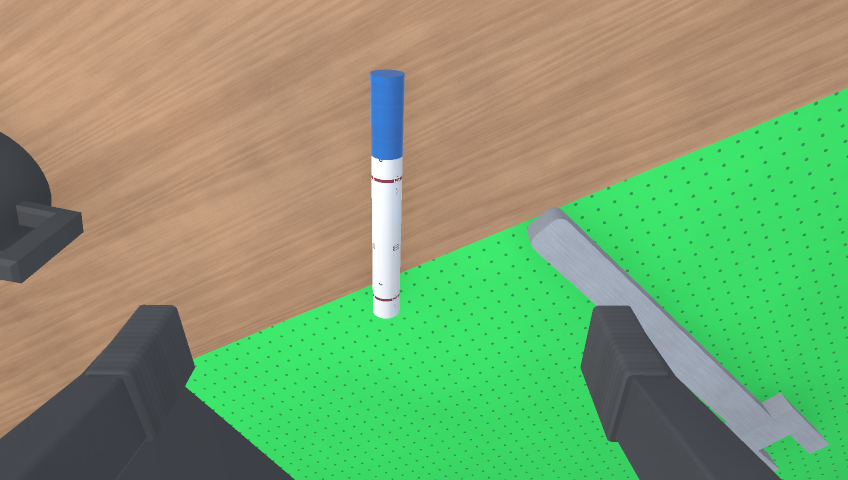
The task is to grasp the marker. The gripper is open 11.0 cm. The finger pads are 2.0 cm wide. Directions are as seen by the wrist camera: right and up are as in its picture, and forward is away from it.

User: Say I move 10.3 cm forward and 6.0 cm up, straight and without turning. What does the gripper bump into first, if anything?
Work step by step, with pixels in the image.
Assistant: Path of the gripper's tip: [386, 338] to [402, 172]
Height above the table: 14.4 cm to 2.5 cm
Nothing is in the way.
Answer: Nothing
